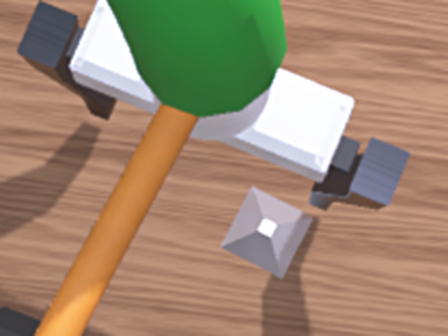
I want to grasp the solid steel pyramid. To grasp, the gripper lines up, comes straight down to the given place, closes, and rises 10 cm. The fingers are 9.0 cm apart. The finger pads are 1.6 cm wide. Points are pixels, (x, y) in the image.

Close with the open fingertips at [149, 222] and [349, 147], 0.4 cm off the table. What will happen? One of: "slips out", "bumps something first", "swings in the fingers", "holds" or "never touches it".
slips out
